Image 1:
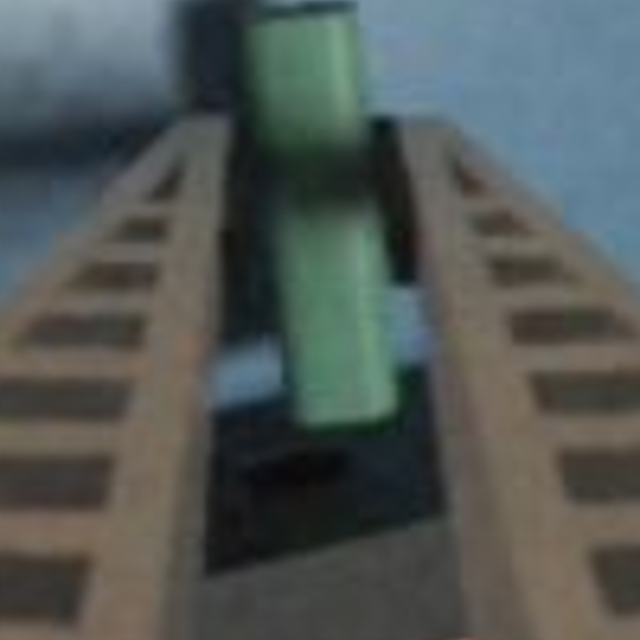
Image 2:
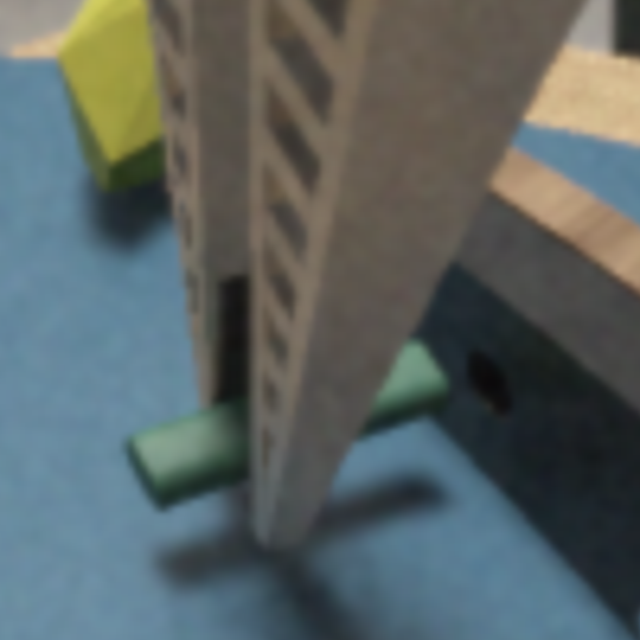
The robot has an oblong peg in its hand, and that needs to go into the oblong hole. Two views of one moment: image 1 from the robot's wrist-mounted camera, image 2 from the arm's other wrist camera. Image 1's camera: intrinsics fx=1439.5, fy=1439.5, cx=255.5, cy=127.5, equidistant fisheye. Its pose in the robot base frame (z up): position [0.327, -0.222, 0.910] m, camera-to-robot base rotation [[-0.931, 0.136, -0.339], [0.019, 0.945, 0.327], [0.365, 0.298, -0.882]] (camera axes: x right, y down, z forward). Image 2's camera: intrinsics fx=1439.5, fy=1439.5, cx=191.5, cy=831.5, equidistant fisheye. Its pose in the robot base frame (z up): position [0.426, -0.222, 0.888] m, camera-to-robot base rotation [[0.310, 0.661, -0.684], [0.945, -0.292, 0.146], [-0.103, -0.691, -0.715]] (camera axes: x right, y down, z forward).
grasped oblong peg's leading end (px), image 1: (341,407)
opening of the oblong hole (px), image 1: (292,469)
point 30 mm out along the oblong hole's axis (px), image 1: (289,187)
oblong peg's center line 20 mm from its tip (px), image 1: (320,221)
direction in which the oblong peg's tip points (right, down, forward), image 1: [0.12, 0.94, 0.31]
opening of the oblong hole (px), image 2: (488,383)
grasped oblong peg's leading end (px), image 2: (429,375)
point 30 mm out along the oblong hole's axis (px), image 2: (268,434)
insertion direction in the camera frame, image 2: [0.95, -0.29, 0.15]
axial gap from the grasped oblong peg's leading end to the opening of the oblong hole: 5.7 mm
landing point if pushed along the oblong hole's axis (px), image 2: (468,367)
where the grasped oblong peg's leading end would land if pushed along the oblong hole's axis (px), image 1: (341,456)

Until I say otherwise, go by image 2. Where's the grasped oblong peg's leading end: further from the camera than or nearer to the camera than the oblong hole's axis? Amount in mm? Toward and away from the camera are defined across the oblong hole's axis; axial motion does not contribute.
4.8 mm further

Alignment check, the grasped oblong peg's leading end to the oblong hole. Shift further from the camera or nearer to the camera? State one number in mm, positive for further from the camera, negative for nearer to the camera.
-4.8

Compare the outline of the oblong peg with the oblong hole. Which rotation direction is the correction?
Counterclockwise

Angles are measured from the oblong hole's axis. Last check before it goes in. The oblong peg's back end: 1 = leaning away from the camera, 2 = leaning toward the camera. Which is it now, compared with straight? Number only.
2

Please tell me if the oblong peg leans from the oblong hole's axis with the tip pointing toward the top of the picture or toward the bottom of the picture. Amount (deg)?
5° up

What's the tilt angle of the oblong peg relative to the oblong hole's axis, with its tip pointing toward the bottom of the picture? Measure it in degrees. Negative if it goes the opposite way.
-5
